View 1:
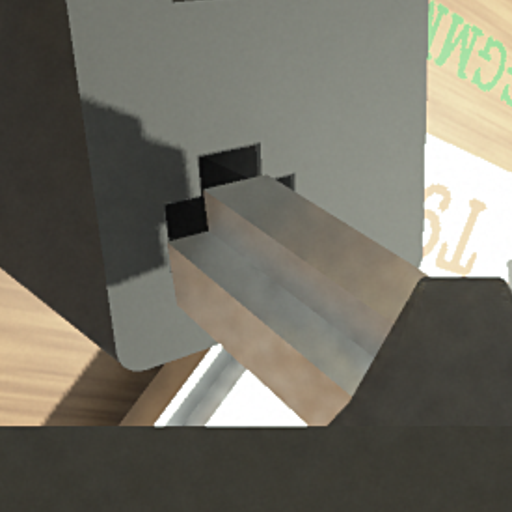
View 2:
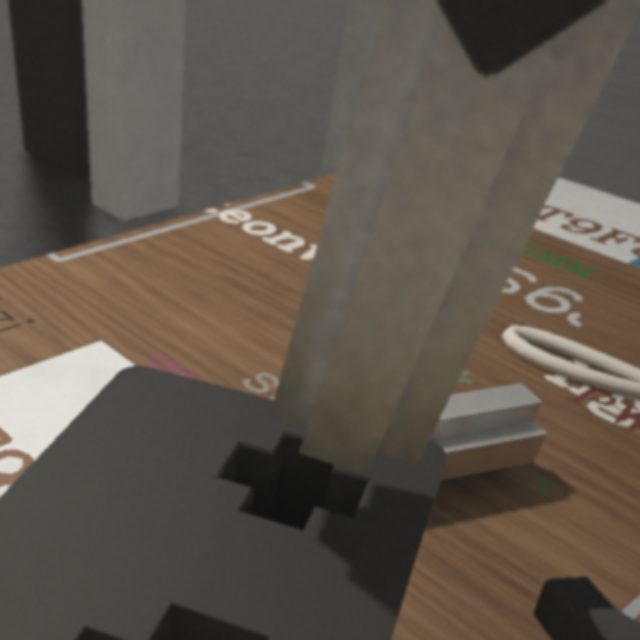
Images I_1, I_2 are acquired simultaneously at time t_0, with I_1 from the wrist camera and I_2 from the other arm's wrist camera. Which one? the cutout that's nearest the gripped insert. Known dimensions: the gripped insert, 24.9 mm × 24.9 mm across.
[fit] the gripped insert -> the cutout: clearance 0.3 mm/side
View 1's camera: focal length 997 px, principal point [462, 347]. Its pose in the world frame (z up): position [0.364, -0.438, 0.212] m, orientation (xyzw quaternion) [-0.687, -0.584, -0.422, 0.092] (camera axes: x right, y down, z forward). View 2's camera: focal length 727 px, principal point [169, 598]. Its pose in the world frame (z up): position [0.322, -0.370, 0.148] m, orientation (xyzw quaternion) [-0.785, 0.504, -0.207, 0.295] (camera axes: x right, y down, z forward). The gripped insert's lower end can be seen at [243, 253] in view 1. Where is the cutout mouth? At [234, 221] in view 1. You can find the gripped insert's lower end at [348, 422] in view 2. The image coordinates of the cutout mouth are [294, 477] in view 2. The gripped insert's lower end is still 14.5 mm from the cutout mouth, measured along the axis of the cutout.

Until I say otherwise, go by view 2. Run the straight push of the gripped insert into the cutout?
Not yet. Swing the gripped insert's rear end 6° left, pivoting on its tip. Turn it 3° clockwise, as seen from its rear end. Move the gripped insert 7 mm left and 2 mm away from the camera. Then guide it straight in.
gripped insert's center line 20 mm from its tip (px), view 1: [304, 300]
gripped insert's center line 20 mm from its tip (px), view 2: [392, 308]
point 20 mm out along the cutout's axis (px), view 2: [313, 380]
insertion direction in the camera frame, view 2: [-0.03, 0.67, 0.74]
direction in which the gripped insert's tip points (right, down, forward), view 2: [-0.13, 0.65, 0.75]
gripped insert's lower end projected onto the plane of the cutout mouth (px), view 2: [332, 490]
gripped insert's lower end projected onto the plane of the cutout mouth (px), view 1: [197, 227]

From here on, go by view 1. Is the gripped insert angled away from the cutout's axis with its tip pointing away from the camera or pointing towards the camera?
away

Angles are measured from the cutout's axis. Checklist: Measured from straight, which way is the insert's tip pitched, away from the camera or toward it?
The tip is pitched 4° away from the camera.

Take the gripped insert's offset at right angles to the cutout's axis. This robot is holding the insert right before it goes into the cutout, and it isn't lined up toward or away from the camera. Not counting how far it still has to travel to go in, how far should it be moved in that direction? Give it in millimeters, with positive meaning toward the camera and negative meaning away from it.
-6 mm

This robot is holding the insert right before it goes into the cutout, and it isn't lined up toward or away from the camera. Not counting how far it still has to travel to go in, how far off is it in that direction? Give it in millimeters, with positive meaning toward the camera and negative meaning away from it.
+6 mm
